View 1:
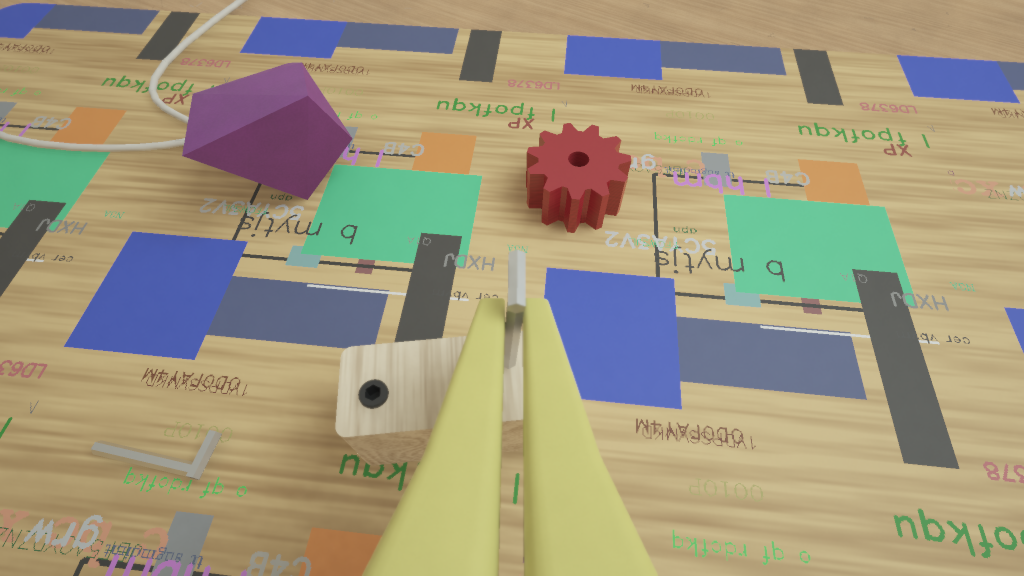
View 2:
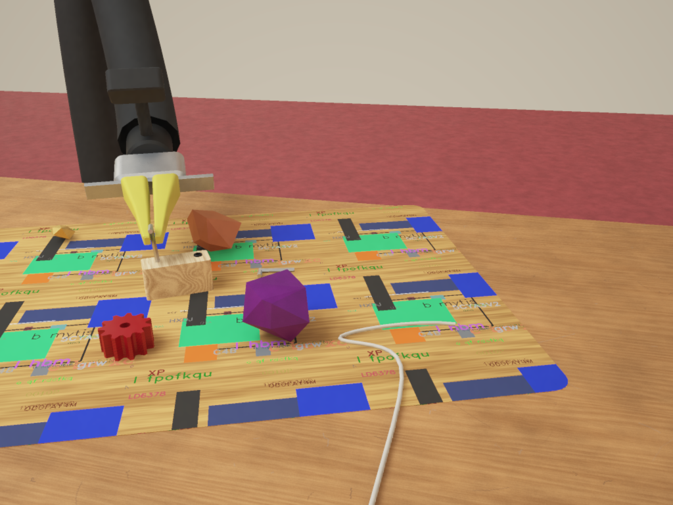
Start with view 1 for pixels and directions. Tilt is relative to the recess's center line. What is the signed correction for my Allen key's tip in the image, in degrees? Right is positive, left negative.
3°
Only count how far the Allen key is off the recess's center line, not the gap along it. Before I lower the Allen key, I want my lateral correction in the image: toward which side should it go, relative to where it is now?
The left.
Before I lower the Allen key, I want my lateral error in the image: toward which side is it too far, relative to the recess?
The right.
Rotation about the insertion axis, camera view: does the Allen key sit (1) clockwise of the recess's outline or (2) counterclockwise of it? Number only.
1
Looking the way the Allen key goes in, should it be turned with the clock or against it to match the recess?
Against it
